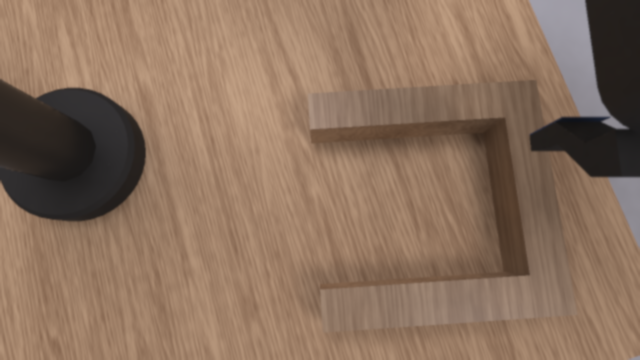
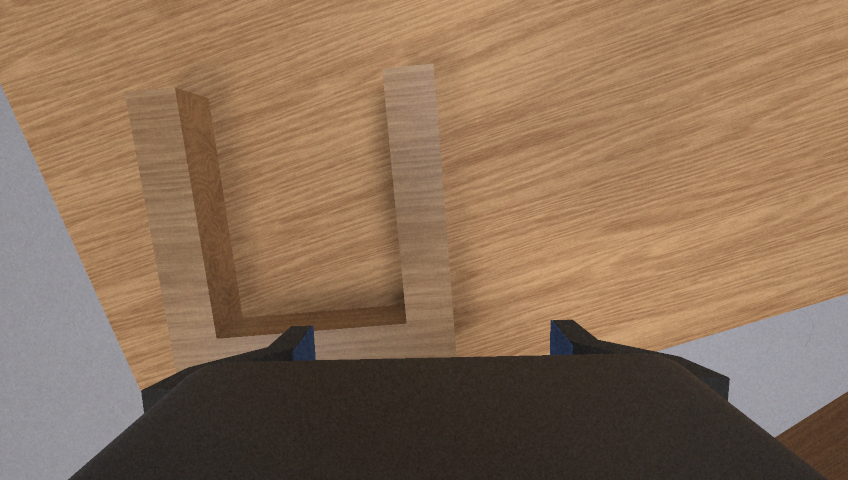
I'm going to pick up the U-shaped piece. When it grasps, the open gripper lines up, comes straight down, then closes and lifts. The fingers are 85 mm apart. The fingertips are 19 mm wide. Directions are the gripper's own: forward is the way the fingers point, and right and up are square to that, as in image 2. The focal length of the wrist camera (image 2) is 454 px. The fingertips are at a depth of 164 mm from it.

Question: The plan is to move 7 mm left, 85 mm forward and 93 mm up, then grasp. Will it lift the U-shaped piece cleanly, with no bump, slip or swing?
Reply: Yes.

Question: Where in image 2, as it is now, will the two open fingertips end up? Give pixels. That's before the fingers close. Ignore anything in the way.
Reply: (329, 115) and (494, 110)

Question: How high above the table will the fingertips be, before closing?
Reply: 11 mm
